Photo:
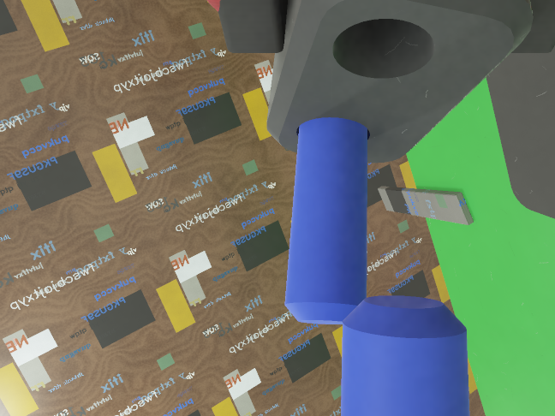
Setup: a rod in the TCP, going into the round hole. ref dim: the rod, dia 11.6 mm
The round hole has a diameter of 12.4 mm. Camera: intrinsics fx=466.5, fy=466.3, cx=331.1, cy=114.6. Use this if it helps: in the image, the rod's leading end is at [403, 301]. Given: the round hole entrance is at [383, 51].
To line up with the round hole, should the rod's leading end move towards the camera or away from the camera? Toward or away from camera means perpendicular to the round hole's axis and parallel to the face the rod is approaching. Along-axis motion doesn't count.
Towards
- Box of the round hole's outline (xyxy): [332, 18, 434, 78]
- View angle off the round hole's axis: 55°
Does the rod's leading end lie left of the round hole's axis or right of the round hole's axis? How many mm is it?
Right, 2 mm
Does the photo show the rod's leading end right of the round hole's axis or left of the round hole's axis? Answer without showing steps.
Right
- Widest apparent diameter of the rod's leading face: 80 px
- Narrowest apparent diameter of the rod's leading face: 12 px
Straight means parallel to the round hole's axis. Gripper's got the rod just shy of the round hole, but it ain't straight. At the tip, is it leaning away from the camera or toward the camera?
Toward
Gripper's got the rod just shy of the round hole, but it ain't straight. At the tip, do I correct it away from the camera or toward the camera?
Away
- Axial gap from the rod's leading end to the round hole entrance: 29 mm
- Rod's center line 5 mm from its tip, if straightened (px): [404, 359]
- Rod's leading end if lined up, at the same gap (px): [386, 299]
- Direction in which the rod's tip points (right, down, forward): [0.03, -0.97, 0.23]
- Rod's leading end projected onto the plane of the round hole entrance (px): [396, 57]
